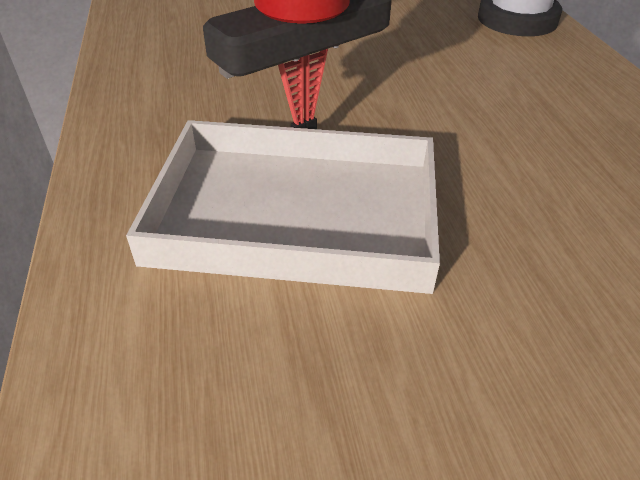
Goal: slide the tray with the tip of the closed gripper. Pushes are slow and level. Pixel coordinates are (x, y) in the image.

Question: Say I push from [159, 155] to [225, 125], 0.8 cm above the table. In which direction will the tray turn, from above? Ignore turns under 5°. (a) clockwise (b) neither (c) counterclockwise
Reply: a
